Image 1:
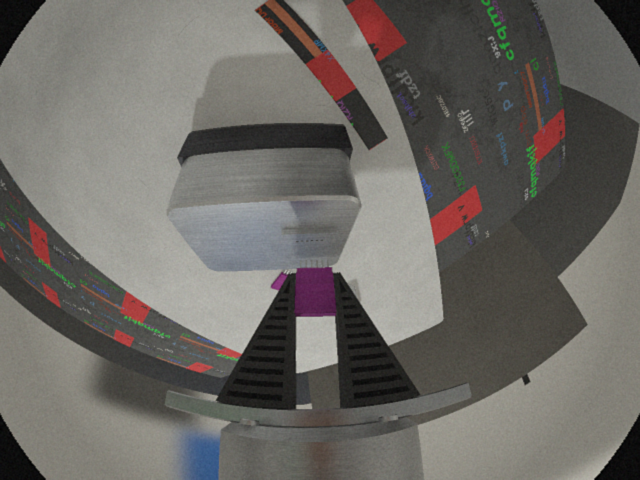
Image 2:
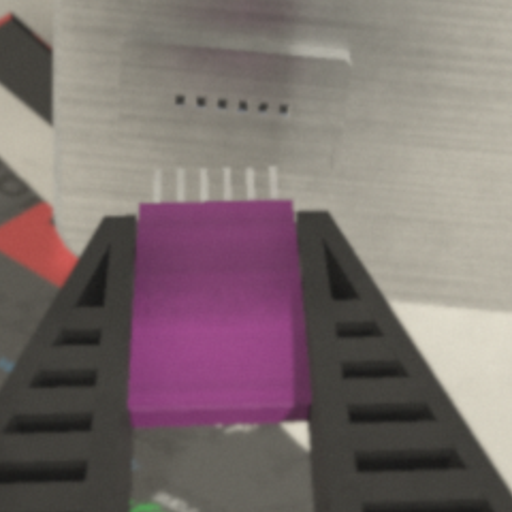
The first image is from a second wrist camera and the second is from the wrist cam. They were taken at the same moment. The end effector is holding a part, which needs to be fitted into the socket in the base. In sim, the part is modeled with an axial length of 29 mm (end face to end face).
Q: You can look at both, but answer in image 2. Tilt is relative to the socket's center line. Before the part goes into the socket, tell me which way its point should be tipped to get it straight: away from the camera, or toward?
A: Away
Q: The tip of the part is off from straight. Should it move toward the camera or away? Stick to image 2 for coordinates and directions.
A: away
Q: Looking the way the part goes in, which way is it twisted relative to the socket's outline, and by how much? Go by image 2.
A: Counterclockwise, 4°
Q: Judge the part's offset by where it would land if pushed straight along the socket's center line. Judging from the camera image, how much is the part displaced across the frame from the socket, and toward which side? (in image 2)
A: 1 mm toward the left
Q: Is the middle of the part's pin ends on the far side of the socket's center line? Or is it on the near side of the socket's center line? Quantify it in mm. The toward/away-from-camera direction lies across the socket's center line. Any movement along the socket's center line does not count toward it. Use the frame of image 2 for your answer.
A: far side, 2 mm
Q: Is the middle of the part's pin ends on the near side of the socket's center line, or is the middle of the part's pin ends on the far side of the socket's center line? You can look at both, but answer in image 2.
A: far side
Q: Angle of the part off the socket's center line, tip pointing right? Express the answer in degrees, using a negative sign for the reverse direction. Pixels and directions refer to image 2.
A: -6
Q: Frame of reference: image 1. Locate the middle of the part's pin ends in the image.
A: (314, 260)
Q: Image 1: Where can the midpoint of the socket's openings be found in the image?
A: (309, 241)
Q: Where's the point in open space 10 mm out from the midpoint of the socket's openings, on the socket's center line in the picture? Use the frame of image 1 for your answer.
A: (311, 259)
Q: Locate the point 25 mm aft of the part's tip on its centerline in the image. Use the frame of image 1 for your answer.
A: (315, 306)
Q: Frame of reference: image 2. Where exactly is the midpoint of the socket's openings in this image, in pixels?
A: (232, 105)
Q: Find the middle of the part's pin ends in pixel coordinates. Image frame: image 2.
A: (215, 170)
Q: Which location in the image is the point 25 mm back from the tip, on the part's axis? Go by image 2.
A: (219, 374)
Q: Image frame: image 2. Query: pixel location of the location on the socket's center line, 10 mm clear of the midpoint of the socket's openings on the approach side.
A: (227, 145)
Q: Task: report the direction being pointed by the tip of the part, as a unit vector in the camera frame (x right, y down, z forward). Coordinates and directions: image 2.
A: [-0.03, -0.68, 0.73]
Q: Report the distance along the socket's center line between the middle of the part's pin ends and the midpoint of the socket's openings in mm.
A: 12 mm
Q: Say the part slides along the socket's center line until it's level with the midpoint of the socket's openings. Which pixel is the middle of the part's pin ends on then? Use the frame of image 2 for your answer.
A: (221, 120)
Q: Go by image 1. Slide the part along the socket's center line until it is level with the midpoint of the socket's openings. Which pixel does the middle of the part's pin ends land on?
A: (311, 238)
